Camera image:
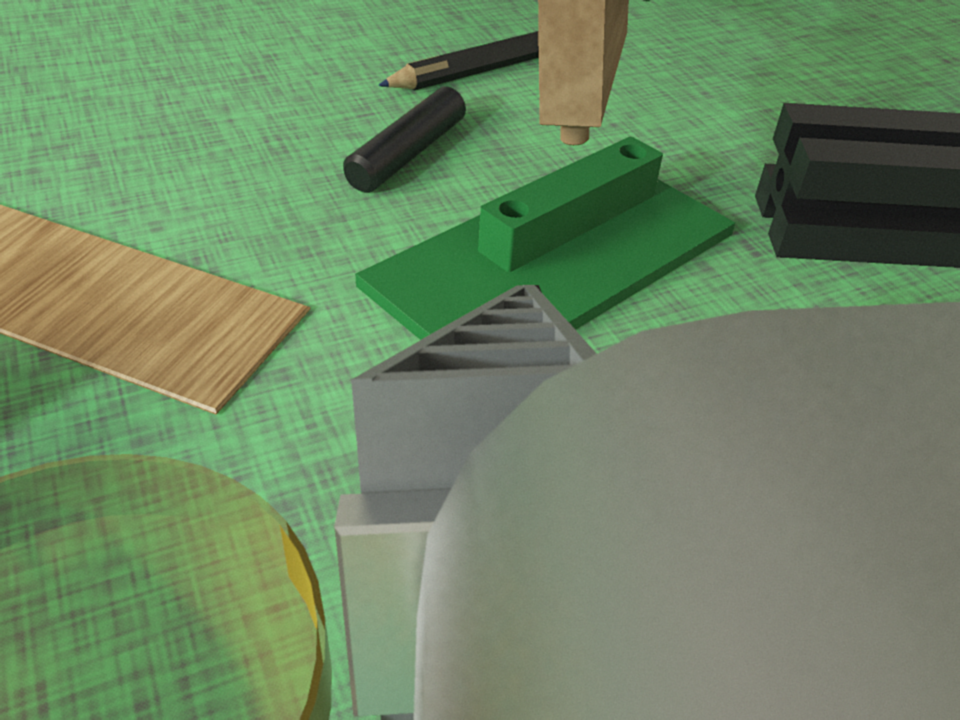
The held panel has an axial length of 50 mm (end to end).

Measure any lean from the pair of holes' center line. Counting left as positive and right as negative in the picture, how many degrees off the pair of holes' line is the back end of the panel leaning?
7°

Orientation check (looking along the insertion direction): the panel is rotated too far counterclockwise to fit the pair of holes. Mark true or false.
True

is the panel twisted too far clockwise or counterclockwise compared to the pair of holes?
counterclockwise

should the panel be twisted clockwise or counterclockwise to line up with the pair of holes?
clockwise

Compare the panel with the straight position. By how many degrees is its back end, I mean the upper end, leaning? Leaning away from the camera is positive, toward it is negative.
+5°
